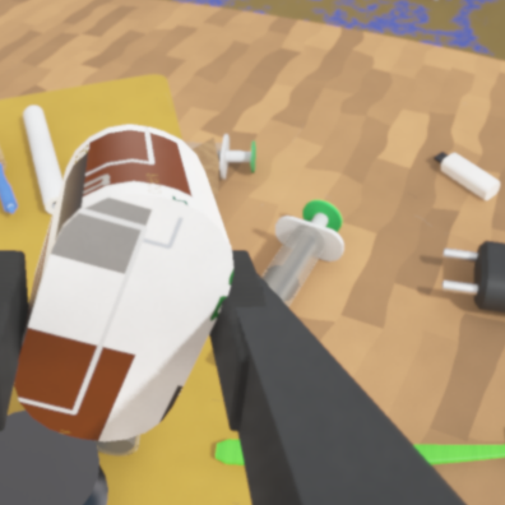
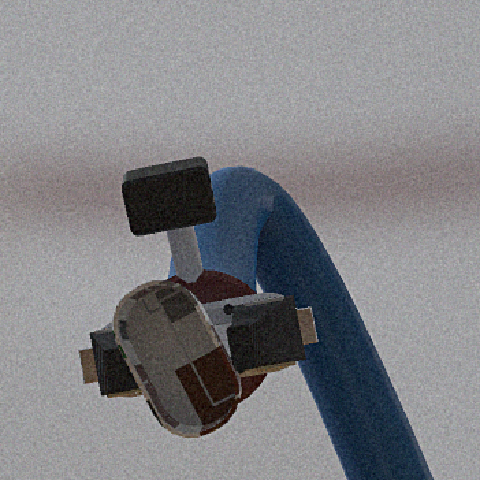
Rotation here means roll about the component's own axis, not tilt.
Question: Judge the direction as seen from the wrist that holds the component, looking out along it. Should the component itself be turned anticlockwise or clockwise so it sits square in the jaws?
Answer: Anticlockwise
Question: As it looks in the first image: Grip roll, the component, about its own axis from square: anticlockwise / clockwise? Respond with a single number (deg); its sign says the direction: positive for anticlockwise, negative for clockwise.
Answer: -17
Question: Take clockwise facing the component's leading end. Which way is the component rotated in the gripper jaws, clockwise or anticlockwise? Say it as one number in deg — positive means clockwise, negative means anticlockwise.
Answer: -17
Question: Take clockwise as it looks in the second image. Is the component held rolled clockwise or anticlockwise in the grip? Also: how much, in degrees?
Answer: 17 deg anticlockwise
